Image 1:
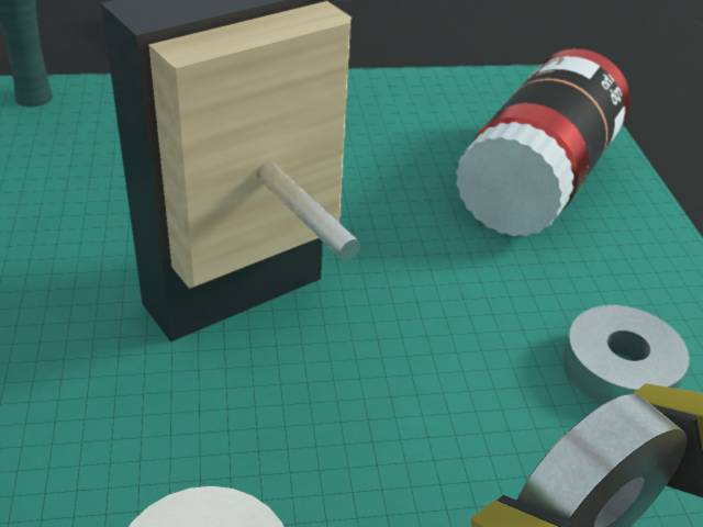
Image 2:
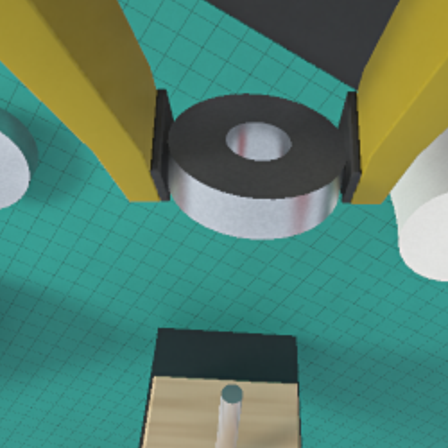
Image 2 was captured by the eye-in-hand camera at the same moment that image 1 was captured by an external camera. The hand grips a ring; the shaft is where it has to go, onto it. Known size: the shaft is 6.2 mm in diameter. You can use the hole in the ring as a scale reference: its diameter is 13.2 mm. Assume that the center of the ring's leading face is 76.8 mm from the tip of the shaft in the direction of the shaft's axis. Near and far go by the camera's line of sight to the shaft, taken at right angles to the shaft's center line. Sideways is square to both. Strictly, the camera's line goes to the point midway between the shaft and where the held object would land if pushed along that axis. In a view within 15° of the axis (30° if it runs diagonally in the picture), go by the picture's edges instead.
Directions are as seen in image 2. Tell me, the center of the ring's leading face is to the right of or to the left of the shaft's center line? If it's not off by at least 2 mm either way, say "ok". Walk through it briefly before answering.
Leading end at (254, 180), shaft at (232, 393)
Gap along the axis ≈ 76.8 mm
Pushed straight on, it lands at (230, 391)
Its miss has a component of 2.5 px left
Scale that way ≈ 3.54 px/mm
Offset = 2.5 / 3.54 = 0.7 mm
Answer: ok
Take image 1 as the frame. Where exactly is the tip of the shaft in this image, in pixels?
(349, 250)
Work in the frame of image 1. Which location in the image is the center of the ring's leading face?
(579, 465)
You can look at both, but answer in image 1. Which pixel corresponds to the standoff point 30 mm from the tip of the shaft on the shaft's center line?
(426, 322)
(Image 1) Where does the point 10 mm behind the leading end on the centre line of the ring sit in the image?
(618, 502)
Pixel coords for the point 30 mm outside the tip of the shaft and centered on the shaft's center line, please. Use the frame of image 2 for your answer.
(240, 325)
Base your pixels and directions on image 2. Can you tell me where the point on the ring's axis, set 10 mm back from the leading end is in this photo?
(258, 141)
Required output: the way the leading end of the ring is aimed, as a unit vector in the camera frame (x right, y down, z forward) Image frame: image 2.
[-0.10, 0.79, 0.60]
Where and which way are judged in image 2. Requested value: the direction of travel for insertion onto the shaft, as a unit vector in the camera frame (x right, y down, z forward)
[-0.10, 0.79, 0.60]
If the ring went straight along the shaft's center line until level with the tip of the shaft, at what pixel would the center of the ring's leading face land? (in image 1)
(351, 251)
